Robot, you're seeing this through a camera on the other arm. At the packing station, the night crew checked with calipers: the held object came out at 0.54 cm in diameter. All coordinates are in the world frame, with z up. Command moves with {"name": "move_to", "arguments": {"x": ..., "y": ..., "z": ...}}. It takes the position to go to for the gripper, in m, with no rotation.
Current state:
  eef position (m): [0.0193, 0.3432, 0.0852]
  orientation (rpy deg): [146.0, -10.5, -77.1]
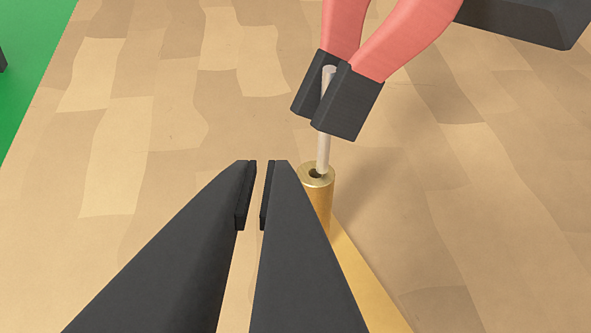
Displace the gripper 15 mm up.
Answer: {"name": "move_to", "arguments": {"x": 0.0193, "y": 0.3432, "z": 0.1002}}
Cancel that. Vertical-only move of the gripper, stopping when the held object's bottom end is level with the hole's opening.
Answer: {"name": "move_to", "arguments": {"x": 0.0193, "y": 0.3432, "z": 0.0832}}
